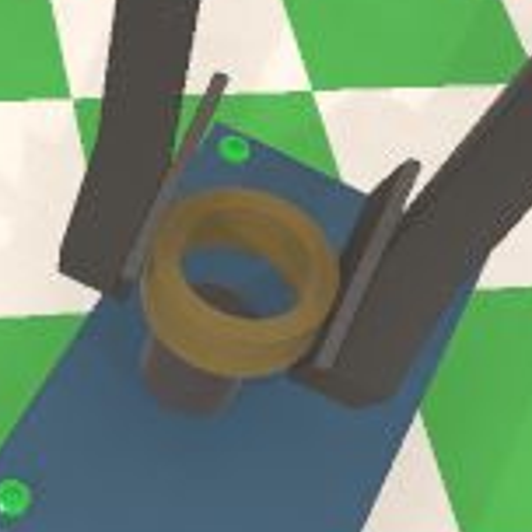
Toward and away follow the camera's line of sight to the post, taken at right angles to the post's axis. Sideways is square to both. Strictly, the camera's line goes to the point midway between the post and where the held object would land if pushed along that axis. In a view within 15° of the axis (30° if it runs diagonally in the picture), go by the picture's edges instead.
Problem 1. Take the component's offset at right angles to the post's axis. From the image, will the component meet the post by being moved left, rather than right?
Yes
